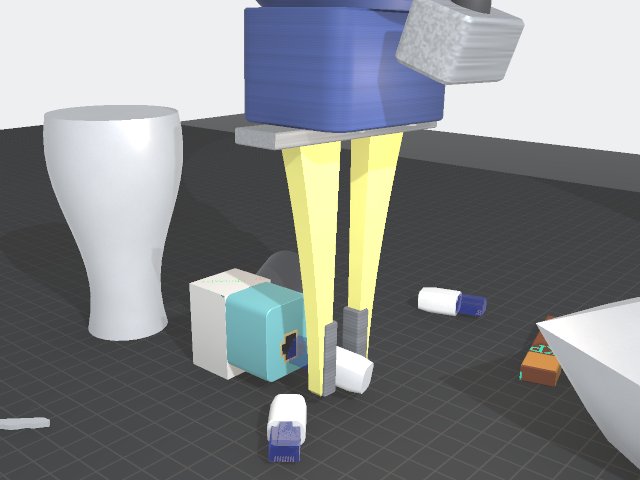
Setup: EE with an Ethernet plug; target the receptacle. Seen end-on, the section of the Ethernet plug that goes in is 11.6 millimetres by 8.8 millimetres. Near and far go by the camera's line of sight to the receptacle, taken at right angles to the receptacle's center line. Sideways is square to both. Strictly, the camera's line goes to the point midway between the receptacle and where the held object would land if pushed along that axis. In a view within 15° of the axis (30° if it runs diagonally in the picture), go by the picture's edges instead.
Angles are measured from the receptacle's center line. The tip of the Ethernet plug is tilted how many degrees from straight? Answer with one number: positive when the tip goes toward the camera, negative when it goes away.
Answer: +17°
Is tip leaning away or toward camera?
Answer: toward
